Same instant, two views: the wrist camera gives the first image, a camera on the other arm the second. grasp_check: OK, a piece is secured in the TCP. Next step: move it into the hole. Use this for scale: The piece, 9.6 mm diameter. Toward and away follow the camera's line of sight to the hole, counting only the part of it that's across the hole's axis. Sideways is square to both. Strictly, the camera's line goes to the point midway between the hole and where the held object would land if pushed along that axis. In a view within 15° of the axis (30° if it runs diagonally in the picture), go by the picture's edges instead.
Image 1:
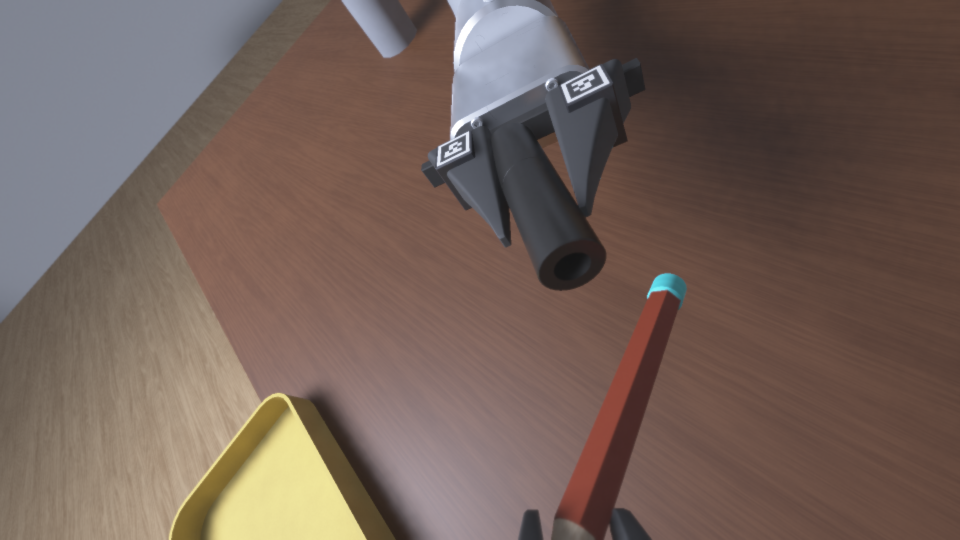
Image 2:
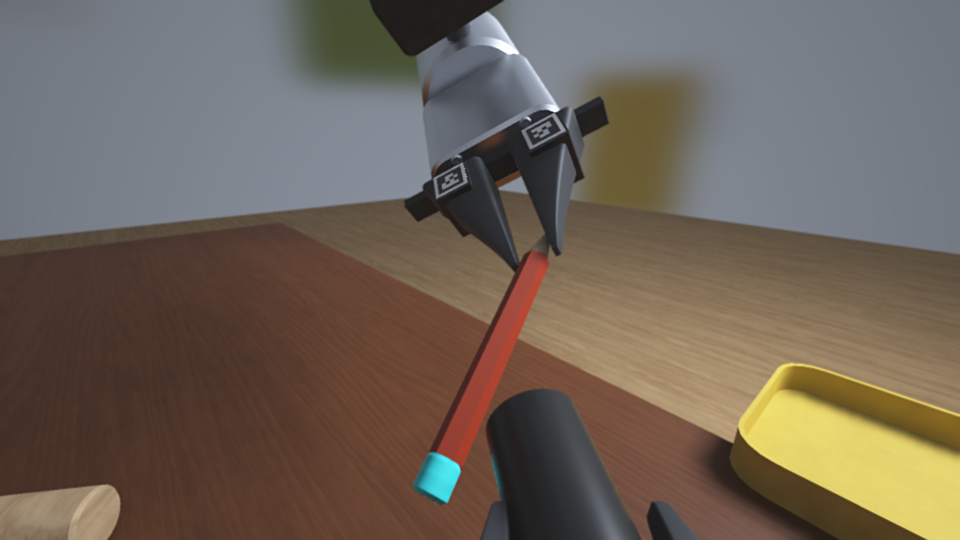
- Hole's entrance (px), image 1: [572, 266]
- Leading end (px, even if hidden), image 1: [670, 285]
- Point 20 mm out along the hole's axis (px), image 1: [599, 320]
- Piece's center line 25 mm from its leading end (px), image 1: [651, 334]
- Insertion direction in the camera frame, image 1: [-0.18, -0.69, 0.71]
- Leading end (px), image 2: [427, 498]
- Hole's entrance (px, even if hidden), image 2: [531, 422]
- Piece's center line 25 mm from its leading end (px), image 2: [470, 404]
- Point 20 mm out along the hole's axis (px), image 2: [509, 361]
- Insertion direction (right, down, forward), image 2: [0.17, 0.46, -0.87]
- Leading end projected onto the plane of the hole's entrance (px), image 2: [428, 508]
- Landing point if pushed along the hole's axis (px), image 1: [665, 279]
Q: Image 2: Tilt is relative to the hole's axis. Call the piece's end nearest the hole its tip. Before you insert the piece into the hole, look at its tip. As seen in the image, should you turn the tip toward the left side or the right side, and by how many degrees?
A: The right side, 36 degrees
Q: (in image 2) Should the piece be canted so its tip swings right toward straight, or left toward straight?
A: Right
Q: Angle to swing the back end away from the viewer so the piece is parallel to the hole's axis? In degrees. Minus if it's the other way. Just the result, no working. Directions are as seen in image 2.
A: 26
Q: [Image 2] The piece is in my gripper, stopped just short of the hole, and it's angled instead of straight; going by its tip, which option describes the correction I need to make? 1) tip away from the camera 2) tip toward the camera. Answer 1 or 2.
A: 2
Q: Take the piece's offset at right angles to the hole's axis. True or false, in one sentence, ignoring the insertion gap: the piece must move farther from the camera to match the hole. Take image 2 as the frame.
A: False, it must not move farther from the camera.
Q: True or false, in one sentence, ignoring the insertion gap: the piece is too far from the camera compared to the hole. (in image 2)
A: True, it is too far from the camera.
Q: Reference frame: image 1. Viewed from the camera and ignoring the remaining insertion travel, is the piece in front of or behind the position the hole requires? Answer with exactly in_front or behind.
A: behind
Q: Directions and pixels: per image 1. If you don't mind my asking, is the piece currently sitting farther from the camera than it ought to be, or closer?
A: farther
